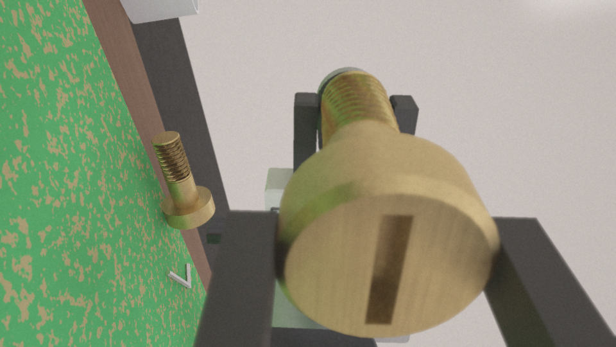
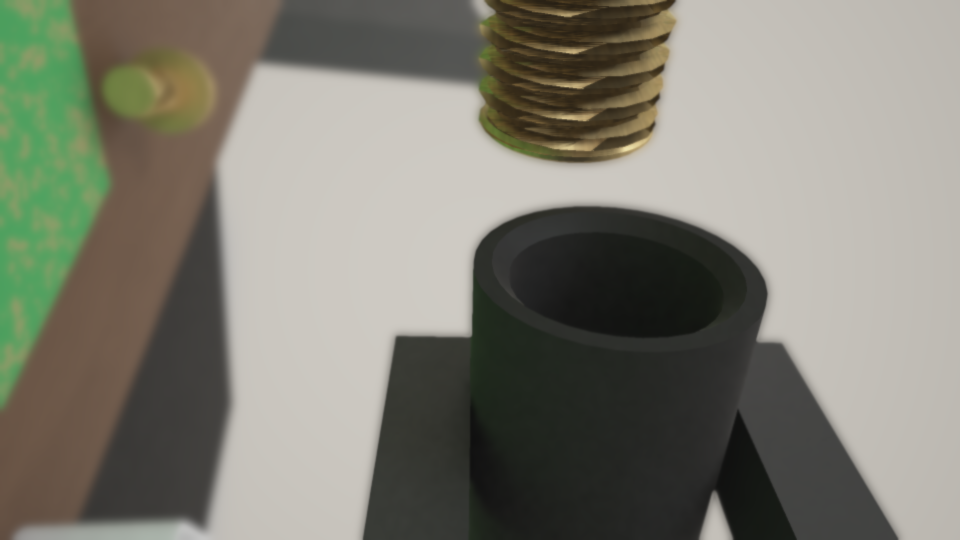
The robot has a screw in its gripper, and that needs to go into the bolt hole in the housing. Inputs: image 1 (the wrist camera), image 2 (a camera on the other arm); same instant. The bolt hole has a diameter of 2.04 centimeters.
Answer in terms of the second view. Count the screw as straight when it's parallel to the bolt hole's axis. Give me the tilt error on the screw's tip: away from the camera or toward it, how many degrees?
Away from the camera, 6.2°
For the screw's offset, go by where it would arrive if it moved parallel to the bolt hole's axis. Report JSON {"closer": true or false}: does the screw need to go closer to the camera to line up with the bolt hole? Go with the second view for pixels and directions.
{"closer": true}
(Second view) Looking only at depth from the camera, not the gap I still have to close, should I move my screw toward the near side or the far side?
Toward the near side.
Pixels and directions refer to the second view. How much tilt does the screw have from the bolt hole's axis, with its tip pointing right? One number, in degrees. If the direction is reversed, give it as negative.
-1.1
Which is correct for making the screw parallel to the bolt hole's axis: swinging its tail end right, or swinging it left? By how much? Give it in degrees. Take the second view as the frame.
1.1° left
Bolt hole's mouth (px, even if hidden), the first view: (358, 141)
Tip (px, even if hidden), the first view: (353, 100)
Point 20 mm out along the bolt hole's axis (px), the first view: (365, 168)
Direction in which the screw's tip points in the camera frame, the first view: [0.01, -0.56, 0.83]
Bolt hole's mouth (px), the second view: (616, 264)
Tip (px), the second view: (565, 126)
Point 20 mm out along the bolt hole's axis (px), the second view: (647, 49)
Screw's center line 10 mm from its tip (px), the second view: (575, 34)
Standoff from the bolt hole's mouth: 8 mm
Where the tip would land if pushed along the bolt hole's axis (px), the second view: (559, 193)
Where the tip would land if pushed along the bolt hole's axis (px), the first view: (351, 92)
